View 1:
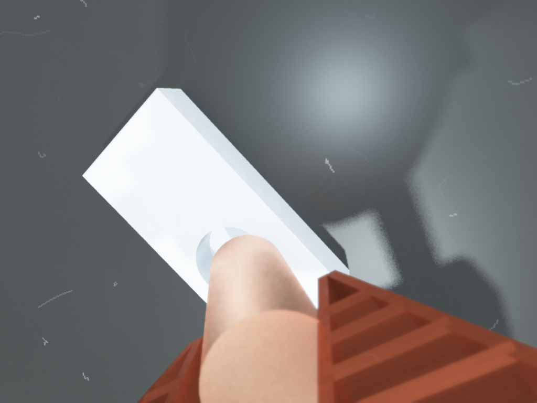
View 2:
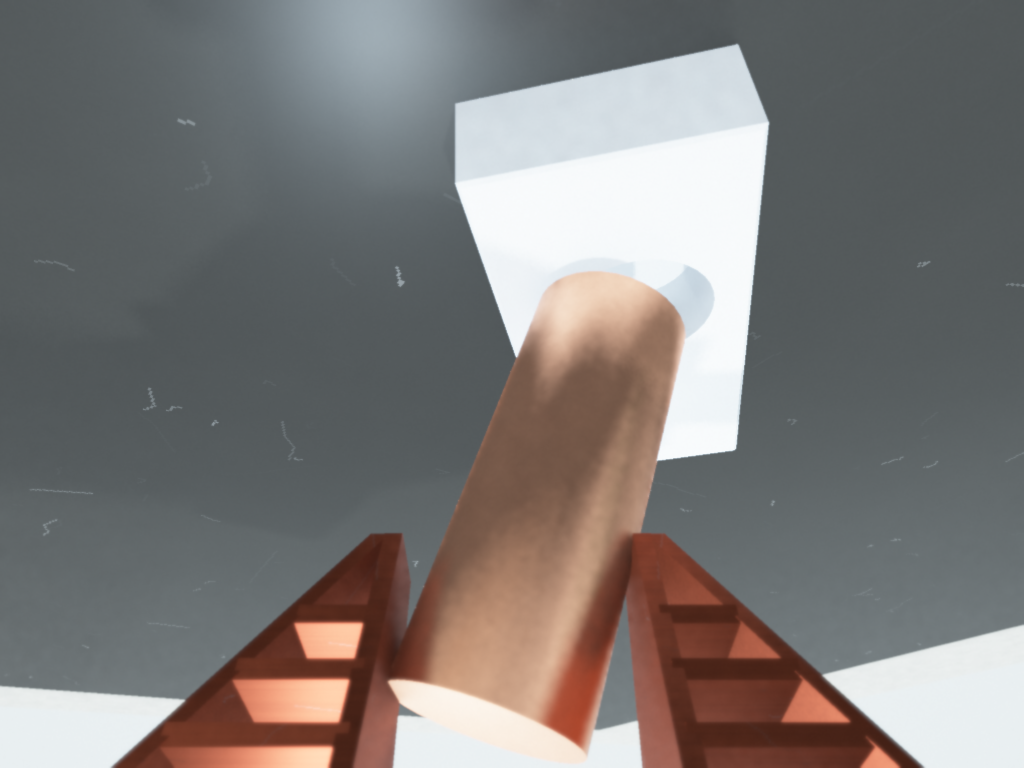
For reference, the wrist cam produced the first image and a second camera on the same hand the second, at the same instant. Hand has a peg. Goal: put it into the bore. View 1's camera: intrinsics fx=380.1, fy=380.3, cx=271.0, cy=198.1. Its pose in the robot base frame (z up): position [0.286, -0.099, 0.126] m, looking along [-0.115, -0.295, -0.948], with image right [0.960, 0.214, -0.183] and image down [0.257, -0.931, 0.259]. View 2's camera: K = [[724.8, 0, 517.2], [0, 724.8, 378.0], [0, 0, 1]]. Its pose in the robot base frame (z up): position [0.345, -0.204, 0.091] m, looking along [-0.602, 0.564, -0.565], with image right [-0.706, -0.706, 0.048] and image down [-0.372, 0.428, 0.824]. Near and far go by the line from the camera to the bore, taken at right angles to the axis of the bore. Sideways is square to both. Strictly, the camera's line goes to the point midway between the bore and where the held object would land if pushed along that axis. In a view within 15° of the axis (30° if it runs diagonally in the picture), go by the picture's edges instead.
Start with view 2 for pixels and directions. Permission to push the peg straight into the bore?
No. Swing the peg's back end 20° to the right and 6° further from the camera, pivoting on its tip. Shift the peg 5 mm to the right and 5 mm further from the camera. Then guide it straight in.
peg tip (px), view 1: (247, 271)
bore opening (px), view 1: (231, 262)
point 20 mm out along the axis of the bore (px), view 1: (210, 292)
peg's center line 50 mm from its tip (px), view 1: (268, 355)
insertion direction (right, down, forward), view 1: [0.18, -0.26, 0.95]
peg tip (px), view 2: (609, 326)
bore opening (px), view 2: (639, 311)
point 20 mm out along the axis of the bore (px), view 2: (659, 417)
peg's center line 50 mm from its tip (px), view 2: (507, 648)
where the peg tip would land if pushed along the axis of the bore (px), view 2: (605, 297)
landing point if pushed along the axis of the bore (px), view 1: (252, 263)
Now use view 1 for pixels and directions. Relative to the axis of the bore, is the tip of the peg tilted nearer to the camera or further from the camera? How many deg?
further, 18°
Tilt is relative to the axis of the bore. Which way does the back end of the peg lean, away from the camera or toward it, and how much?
Toward the camera, 18 degrees.
